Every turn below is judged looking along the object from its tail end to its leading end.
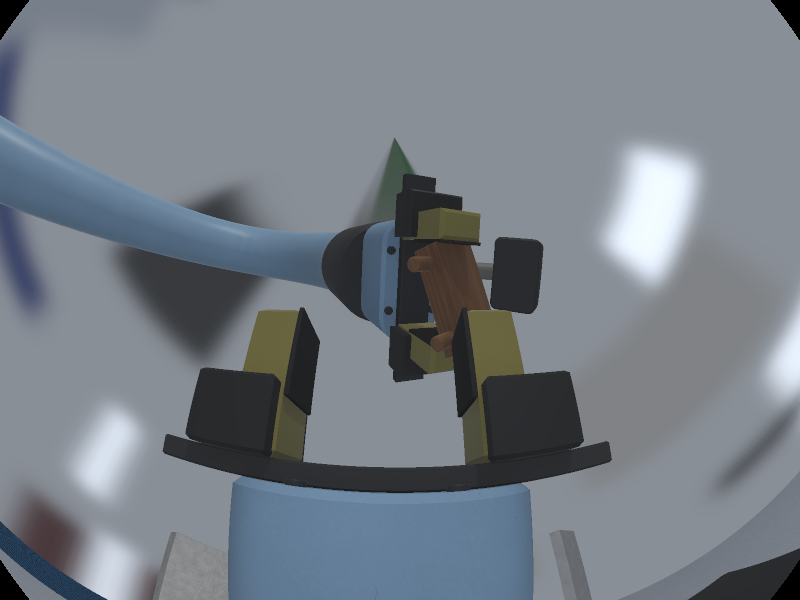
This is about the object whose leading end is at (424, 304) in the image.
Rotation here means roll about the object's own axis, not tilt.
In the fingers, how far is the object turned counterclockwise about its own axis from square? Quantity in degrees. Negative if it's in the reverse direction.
-25

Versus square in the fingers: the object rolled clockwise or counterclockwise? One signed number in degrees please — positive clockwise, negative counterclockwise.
25
